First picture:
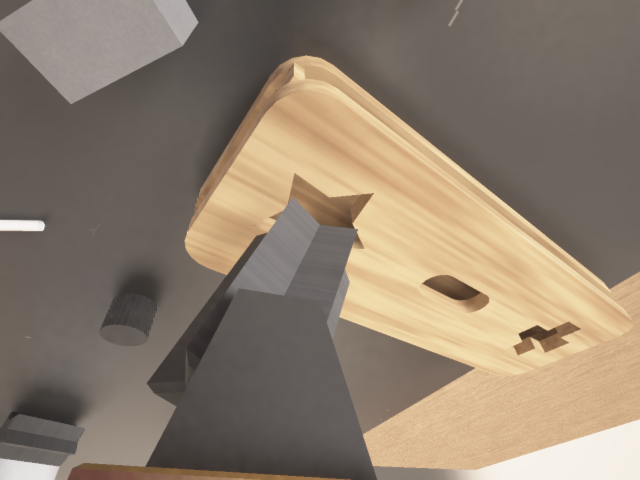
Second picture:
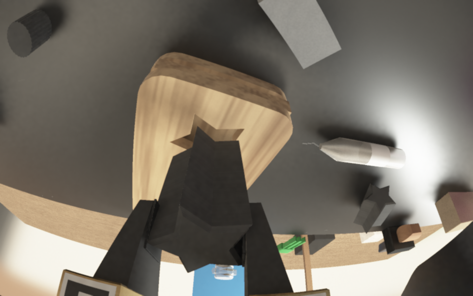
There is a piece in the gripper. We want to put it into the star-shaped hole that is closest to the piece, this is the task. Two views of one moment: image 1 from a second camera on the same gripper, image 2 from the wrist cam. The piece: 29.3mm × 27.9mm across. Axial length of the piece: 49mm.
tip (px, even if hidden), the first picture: (310, 244)
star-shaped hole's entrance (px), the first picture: (316, 224)
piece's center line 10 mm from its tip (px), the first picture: (298, 267)
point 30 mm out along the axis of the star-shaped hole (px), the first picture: (322, 311)
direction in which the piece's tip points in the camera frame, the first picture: [0.27, -0.58, 0.77]
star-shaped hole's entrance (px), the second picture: (209, 144)
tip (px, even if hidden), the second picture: (208, 156)
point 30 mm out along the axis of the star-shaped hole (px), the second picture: (202, 201)
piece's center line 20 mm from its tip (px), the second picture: (205, 184)
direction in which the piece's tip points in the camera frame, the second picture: [-0.06, -0.46, 0.88]
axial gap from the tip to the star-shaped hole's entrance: 10 mm
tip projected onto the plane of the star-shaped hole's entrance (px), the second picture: (210, 140)
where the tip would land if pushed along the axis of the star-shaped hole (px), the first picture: (309, 221)
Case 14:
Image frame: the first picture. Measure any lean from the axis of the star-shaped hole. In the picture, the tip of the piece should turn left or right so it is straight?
left
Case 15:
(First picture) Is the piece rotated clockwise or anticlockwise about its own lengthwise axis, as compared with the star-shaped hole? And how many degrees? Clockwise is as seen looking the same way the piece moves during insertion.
1° clockwise
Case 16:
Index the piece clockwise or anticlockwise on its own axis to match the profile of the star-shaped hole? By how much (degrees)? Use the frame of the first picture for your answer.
1° anticlockwise
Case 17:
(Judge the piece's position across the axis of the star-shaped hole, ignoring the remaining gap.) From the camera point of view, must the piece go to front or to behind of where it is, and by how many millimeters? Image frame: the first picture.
To behind, 1 mm
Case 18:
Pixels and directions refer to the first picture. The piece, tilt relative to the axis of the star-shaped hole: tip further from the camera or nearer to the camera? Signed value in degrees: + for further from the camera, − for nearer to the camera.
11
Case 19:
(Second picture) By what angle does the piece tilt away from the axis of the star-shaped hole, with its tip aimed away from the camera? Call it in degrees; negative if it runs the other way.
21
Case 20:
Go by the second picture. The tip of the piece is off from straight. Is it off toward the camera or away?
away
